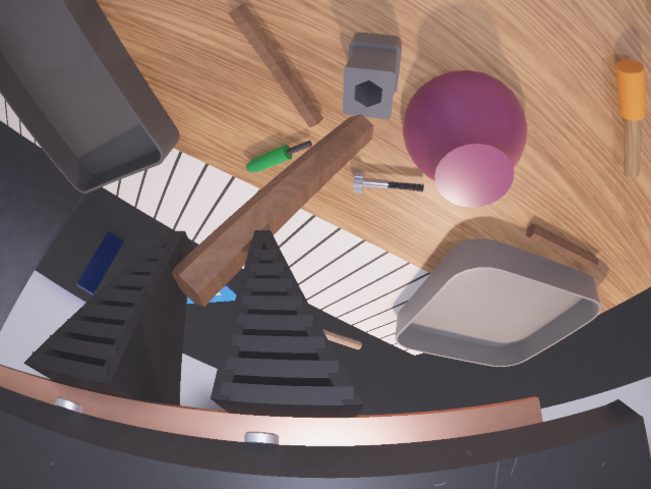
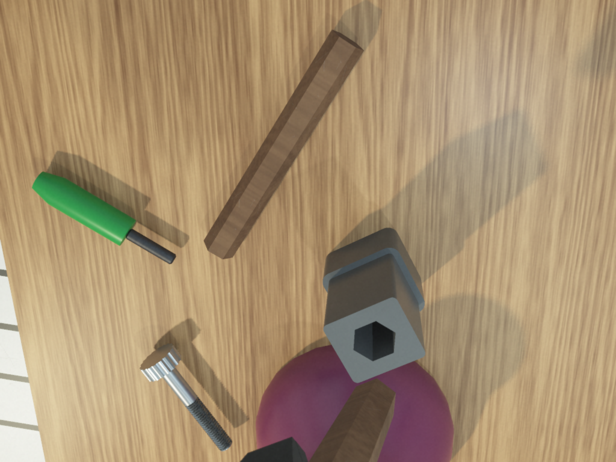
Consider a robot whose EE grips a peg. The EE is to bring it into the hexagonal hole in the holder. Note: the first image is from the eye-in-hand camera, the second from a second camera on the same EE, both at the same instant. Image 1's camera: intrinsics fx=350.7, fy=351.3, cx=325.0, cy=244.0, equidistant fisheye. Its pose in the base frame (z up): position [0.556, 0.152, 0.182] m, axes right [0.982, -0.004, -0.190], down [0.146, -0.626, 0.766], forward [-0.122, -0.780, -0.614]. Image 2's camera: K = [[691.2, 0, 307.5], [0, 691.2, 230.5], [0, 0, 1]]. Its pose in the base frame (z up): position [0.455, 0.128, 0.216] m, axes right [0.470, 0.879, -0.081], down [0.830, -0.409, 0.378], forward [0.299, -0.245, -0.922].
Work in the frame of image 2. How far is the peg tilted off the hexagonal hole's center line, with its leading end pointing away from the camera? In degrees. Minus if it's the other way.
20.8
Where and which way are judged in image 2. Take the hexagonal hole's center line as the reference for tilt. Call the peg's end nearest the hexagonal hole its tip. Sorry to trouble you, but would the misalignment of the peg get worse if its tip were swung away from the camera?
Yes
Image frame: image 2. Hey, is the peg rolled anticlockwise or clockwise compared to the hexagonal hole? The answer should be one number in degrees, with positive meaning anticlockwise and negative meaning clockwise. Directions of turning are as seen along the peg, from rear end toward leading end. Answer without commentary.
-0.4
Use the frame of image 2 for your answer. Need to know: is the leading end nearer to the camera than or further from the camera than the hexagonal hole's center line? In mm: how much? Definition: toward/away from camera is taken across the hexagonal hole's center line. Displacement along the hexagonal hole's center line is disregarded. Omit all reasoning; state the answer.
further, 0.1 mm
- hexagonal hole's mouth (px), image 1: (368, 94)
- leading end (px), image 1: (360, 128)
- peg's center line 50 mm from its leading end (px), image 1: (270, 208)
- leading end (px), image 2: (374, 400)
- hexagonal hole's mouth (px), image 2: (374, 341)
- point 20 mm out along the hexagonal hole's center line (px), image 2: (374, 382)
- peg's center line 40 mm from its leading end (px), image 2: (347, 457)
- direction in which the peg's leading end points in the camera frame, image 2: [0.22, -0.03, 0.97]
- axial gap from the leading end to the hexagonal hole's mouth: 27.7 mm
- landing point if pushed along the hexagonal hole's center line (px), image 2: (373, 341)
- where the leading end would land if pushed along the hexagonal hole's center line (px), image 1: (368, 94)
